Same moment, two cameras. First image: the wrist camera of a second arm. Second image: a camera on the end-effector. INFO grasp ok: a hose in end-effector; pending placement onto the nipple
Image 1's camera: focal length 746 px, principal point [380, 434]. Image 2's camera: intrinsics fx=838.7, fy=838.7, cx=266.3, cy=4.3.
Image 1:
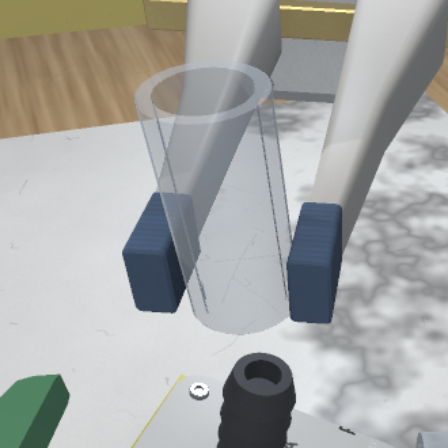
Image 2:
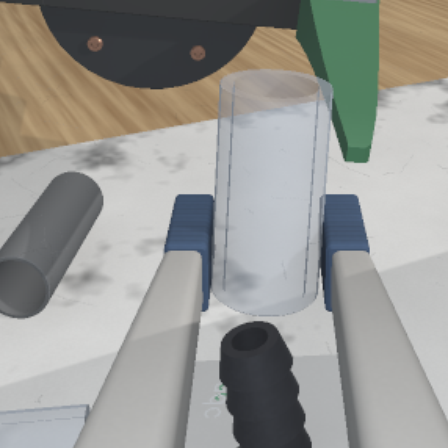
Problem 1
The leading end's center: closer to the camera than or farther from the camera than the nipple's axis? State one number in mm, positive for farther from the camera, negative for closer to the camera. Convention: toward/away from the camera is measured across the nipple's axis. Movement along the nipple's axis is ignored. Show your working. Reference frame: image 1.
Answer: Image 1: leading end at [246, 299], nipple at [263, 373]
Image 2: leading end at [264, 287], nipple at [249, 339]
Let g be the gap along the axis, d the offset away from image 1's camera, and s the offset to the right in image 1
s ≈ -5.0 mm
In image 1 it looks 12.4 mm out along the axis: 0.69 g + 0.72 d + 0.02 s = 12.4
In image 2 it looks 7.6 mm out along the axis: 0.84 g - 0.54 d + 0.04 s = 7.6
Solving: g = 12.7 mm, d = 5.2 mm
Answer: +5.2
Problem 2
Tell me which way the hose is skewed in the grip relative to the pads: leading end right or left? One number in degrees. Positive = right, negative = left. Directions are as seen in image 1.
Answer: +3
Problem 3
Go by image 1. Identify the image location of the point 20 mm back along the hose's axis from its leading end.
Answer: [225, 199]
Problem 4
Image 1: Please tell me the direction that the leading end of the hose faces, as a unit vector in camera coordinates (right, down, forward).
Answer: [0.02, 0.65, 0.76]
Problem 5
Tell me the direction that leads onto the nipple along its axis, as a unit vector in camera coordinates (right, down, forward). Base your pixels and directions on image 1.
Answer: [-0.23, 0.63, 0.75]
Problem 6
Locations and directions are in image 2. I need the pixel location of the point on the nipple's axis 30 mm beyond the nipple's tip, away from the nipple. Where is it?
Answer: [215, 191]
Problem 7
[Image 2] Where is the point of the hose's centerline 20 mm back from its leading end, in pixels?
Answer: [270, 180]
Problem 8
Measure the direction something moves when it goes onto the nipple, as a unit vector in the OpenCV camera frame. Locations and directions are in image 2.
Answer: [0.20, 0.96, 0.21]
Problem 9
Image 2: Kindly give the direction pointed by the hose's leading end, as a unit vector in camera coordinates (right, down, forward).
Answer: [-0.06, 0.98, 0.20]
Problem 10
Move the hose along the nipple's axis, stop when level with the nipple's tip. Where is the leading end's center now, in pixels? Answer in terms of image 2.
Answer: [278, 349]
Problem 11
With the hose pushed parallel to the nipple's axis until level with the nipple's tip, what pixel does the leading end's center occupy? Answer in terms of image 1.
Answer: [239, 349]
